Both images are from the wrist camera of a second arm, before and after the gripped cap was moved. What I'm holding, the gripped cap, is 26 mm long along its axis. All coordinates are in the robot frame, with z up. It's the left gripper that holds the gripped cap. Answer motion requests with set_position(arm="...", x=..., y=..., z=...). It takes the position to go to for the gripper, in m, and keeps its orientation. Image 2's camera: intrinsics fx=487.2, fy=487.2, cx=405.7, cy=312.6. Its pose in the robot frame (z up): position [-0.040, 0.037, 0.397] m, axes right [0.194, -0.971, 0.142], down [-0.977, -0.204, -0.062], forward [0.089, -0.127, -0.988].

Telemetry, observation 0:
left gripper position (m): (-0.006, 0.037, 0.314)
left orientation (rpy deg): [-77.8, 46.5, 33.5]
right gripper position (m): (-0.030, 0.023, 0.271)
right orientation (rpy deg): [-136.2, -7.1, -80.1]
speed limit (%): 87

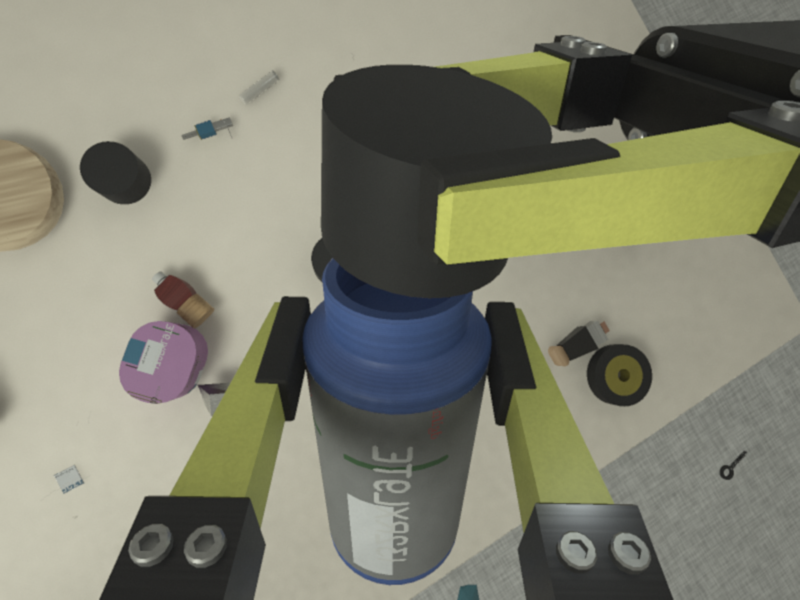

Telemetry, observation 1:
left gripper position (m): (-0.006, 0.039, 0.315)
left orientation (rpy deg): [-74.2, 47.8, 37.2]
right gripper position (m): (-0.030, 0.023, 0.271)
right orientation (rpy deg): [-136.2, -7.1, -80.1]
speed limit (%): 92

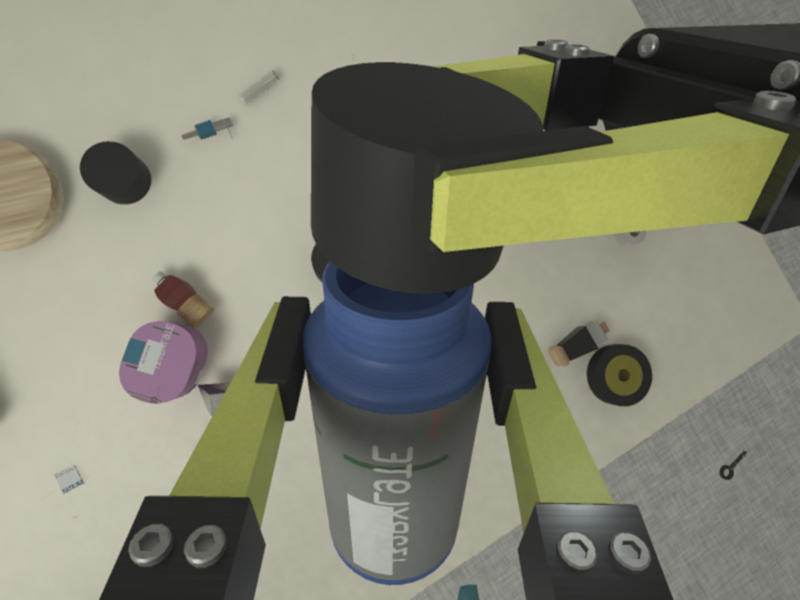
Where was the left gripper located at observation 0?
(-0.006, 0.037, 0.314)

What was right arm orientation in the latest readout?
[-136.2, -7.1, -80.1]

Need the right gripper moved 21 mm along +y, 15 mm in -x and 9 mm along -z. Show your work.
Now at (-0.030, 0.023, 0.271)
Move by (-0.015, 0.021, -0.009)
x: -0.030 - 0.015 = -0.045
y: 0.023 + 0.021 = 0.044
z: 0.271 - 0.009 = 0.262
So: set_position(arm="right", x=-0.045, y=0.044, z=0.262)
